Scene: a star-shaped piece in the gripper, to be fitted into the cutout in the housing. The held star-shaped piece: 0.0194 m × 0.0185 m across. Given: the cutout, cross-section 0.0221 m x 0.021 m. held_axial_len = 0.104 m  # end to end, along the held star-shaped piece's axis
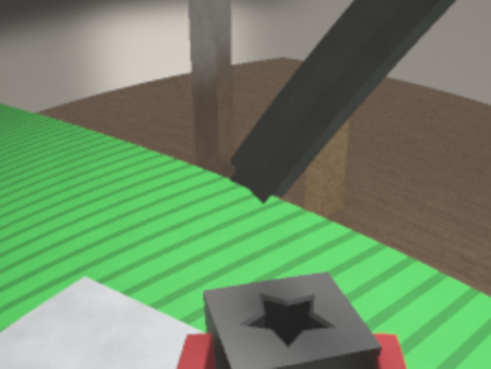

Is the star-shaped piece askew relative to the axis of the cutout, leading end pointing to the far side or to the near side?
Far side
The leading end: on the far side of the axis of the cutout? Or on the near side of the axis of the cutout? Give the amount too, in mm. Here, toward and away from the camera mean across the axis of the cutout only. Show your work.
Leading end at (253, 183), cutout at (287, 316)
Gap along the axis ≈ 25.5 mm
Pushed straight in, it lands at (252, 257)
Its miss has a component of 58.0 px to the far side
Scale that way ≈ 1.86 px/mm
Offset = 58.0 / 1.86 = 31.2 mm
=> Far side, 31.2 mm
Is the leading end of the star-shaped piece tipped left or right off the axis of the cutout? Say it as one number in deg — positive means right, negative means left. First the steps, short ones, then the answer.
Leading end at (253, 183)
50 mm back along its center line: (360, 49)
If it were straight, that would be at (255, 12)
The difference has a component of 106.0 px right
At about 3.96 px/mm, that's 106.0 / 3.96 = 26.8 mm
Its tail end leans asin(26.8 / 50) = 32° that way, so its leading end points left
=> -32
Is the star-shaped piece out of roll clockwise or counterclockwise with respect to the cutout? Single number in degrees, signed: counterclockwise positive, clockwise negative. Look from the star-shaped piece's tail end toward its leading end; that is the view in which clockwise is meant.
24
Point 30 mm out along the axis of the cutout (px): (292, 215)
